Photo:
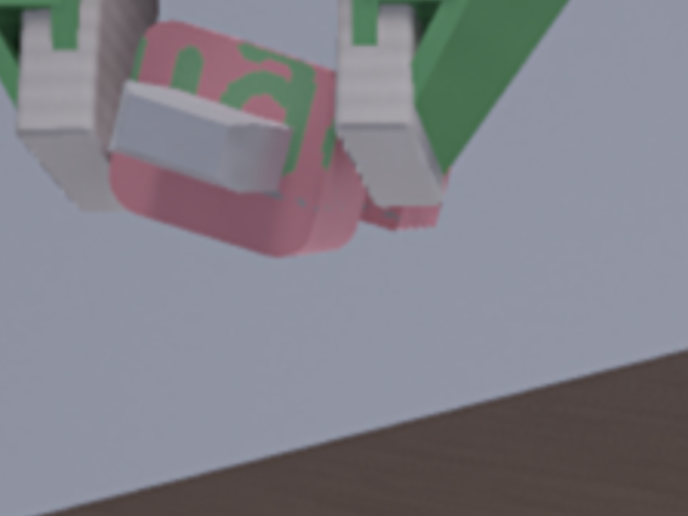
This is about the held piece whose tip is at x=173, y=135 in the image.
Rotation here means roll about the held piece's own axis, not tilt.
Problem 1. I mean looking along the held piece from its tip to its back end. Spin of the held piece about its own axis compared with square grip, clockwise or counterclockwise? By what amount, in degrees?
clockwise, 19°
